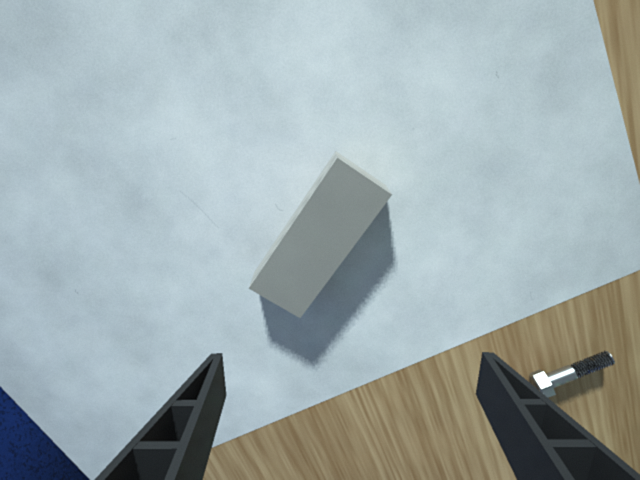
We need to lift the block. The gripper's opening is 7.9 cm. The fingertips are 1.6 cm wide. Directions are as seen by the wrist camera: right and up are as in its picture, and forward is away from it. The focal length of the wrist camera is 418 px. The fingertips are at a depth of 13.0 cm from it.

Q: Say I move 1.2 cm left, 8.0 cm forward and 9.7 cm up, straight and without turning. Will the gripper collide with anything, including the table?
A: No.
